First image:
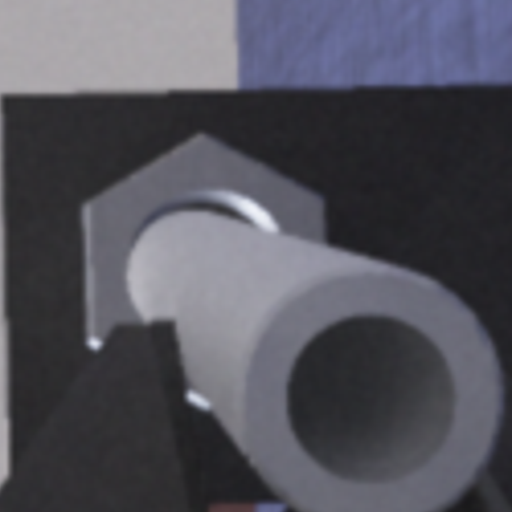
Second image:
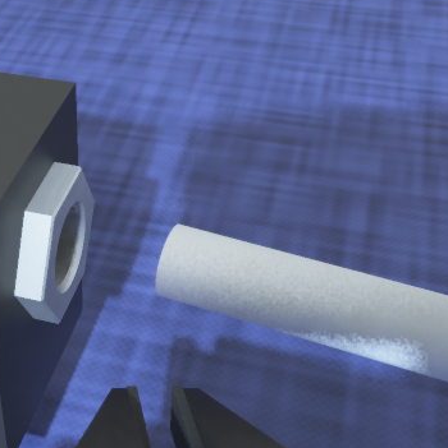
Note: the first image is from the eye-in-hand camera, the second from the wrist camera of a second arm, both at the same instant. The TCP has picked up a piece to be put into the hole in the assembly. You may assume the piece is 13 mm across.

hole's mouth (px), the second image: (70, 247)
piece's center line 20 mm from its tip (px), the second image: (281, 291)
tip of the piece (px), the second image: (169, 260)
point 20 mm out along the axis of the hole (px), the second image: (176, 268)
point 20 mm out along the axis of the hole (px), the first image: (225, 256)
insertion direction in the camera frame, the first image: [0.00, 0.17, 0.99]
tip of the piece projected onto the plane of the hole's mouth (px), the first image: (179, 286)
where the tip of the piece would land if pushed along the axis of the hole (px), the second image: (67, 240)
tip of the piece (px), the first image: (193, 275)
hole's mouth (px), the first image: (208, 269)
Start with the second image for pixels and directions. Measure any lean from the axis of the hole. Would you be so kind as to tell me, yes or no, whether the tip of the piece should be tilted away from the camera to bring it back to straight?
No
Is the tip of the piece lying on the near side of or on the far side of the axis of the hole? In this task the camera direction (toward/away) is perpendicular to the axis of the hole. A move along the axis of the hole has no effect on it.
near side
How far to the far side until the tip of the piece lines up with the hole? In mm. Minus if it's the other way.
3.5
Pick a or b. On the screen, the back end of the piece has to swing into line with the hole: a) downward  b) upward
b
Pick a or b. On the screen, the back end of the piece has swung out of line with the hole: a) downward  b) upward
a
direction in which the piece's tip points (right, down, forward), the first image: [0.00, 0.05, 1.00]
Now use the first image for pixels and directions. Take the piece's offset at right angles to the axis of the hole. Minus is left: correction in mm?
3.2 mm
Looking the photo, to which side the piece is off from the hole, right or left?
Left
